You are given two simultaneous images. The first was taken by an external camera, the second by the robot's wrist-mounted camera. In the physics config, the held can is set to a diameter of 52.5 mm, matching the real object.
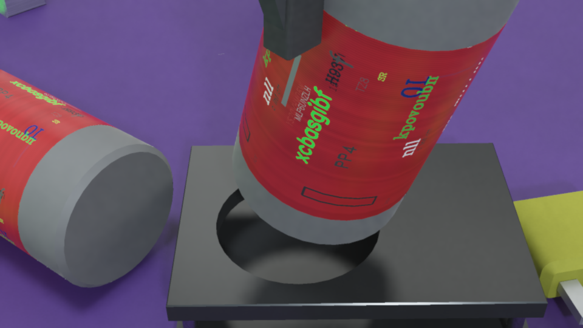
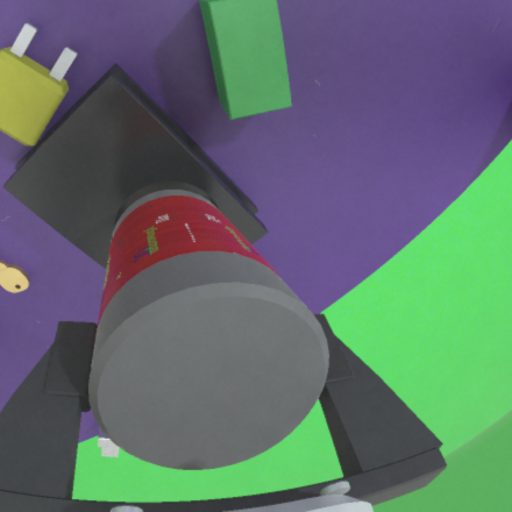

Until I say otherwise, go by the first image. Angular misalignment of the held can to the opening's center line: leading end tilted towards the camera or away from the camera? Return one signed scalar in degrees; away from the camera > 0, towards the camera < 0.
14
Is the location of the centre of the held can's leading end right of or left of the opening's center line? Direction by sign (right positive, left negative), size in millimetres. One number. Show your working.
Leading end at (317, 172), opening at (297, 222)
Gap along the axis ≈ 25.5 mm
Pushed straight in, it lands at (316, 232)
Its miss has a component of 18.3 px right
Scale that way ≈ 3.06 px/mm
Offset = 18.3 / 3.06 = 6.0 mm
Final answer: 6.0
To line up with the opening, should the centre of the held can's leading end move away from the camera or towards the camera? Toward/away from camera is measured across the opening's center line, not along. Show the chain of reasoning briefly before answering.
The first image: leading end at (317, 172), opening at (297, 222)
The second image: leading end at (171, 247), opening at (168, 228)
Let g be the gap along the axis, d the offset away from the first image's camera, and s the offset to the right in the first image
s ≈ 6.0 mm
In the first image it looks 15.1 mm out along the axis: 0.72 g + 0.69 d - 0.01 s = 15.1
In the second image it looks 0.4 mm across the axis (right is positive): -0.81 d - 0.59 s = 0.4
Solving: g = 25.7 mm, d = -4.9 mm
Final answer: away
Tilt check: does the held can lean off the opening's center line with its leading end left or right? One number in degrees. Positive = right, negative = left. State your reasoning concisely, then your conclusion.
Leading end at (317, 172)
50 mm back along its center line: (363, 58)
If it were straight, that would be at (319, 26)
The difference has a component of 42.8 px right
At about 3.9 px/mm, that's 42.8 / 3.9 = 11.0 mm
Its back end leans asin(11.0 / 50) = 13° that way, so its leading end points left
Final answer: -13
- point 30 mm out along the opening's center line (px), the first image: (297, 150)
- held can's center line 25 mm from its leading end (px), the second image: (177, 268)
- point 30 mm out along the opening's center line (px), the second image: (172, 267)
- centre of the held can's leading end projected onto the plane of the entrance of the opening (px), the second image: (167, 216)
